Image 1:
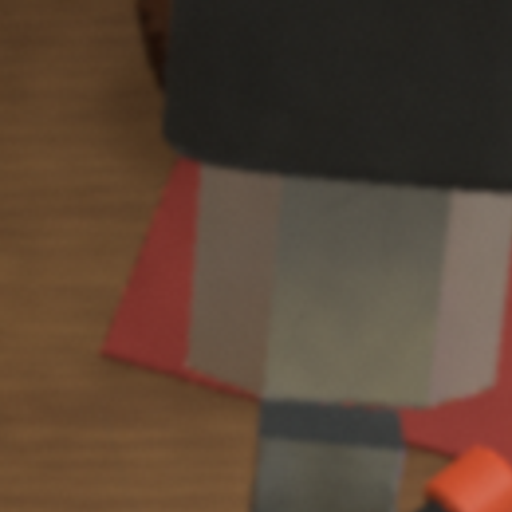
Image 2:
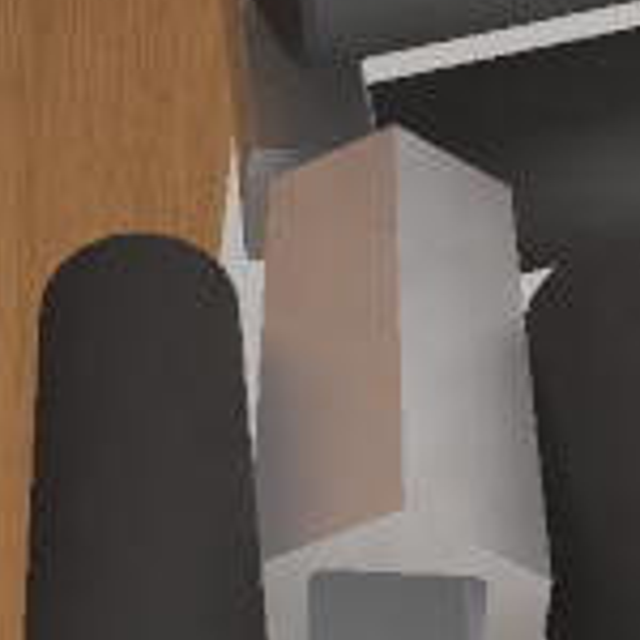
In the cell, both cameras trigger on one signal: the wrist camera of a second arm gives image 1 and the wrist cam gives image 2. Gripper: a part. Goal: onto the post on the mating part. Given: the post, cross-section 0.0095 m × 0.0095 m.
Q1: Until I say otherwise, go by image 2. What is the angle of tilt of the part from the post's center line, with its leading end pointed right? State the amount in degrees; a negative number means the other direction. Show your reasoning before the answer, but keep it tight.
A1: Leading end at (385, 239)
30 mm back along its center line: (390, 518)
If it were straight, that would be at (436, 510)
The difference has a component of 45.9 px left
At about 16.76 px/mm, that's 45.9 / 16.76 = 2.7 mm
Its rear end leans asin(2.7 / 30) = 5° that way, so its leading end points right
Answer: 5
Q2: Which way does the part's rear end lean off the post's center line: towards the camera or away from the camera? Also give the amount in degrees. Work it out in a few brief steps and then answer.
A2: If it were straight, the part would be seen about 33° from end-on
It's seen about 34° from end-on
Its rear end leans 34 - 33 = 1° away from the camera, so its leading end points towards the camera
Answer: Away, 1 deg
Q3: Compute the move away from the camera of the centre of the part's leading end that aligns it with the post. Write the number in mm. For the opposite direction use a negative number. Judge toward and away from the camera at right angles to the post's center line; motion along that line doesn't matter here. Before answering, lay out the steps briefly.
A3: Image 2: leading end at (385, 239), post at (311, 206)
Image 1: leading end at (339, 379), post at (330, 423)
Let g be the gap along the axis, d the offset away from image 2's camera, and s the offset to the right in image 2
s ≈ 4.8 mm
In image 2 it looks 3.1 mm out along the axis: 0.53 g + 0.85 d - 0.02 s = 3.1
In image 1 it looks 2.8 mm out along the axis: 0.96 g - 0.07 d - 0.27 s = 2.8
Solving: g = 4.3 mm, d = 1.1 mm
Answer: -1.1
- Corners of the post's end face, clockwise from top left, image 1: (260, 397), (399, 409), (406, 451), (257, 437)
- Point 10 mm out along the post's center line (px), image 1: (349, 273)
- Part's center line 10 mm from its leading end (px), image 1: (355, 218)
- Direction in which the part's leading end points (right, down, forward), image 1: [-0.05, 0.94, 0.33]
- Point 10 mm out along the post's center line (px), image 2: (322, 283)
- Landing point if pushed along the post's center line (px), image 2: (379, 206)
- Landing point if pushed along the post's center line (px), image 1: (331, 445)
